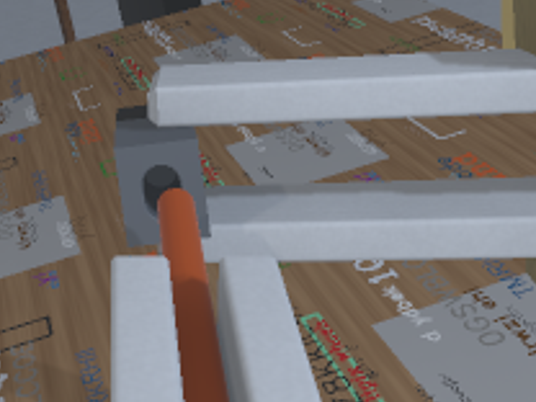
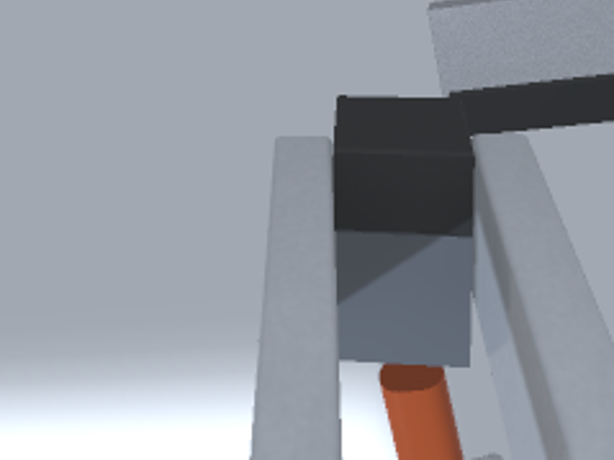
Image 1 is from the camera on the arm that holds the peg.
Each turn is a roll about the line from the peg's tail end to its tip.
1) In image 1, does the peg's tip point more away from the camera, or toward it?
Away
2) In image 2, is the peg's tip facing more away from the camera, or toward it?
Toward
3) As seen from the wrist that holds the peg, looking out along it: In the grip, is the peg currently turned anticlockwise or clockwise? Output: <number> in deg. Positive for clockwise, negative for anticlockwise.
-8
